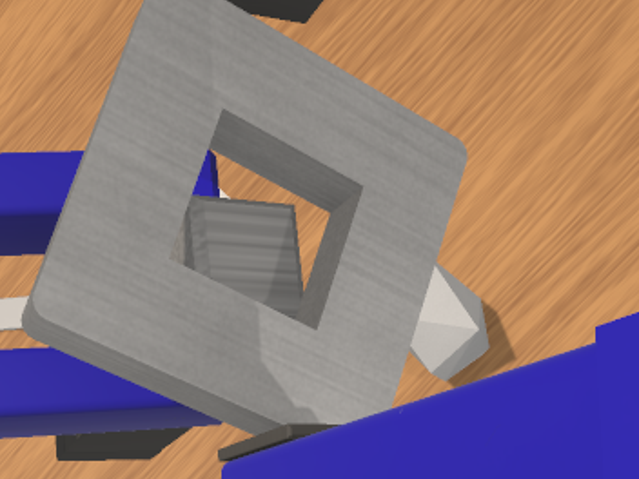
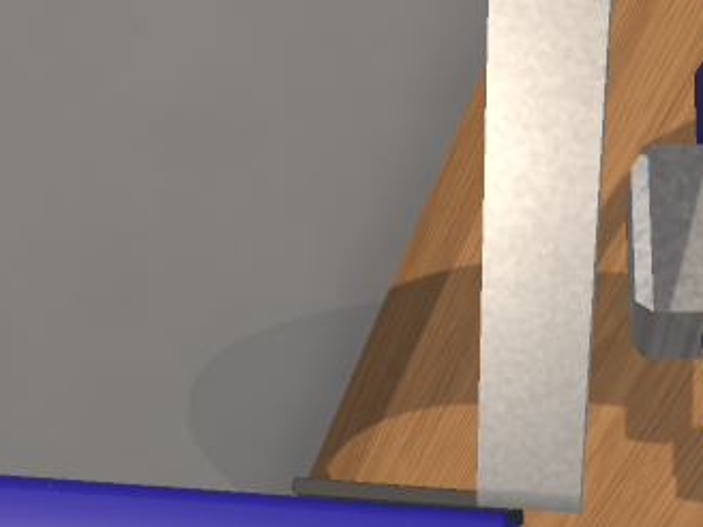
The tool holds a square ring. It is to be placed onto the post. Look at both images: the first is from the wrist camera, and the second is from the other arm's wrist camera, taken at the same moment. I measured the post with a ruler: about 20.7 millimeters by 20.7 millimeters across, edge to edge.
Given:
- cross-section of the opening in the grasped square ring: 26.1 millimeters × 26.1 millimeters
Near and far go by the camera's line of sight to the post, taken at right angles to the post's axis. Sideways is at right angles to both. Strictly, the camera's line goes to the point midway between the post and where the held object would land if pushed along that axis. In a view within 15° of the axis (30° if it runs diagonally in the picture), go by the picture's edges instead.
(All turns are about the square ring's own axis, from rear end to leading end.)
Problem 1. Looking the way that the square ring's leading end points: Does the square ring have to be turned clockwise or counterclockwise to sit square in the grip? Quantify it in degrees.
22° counterclockwise

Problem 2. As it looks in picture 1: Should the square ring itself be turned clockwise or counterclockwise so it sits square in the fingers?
counterclockwise

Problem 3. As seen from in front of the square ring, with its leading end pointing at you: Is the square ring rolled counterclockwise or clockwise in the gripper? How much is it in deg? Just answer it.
22° counterclockwise

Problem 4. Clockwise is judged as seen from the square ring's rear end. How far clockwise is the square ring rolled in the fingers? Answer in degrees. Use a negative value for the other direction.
+22
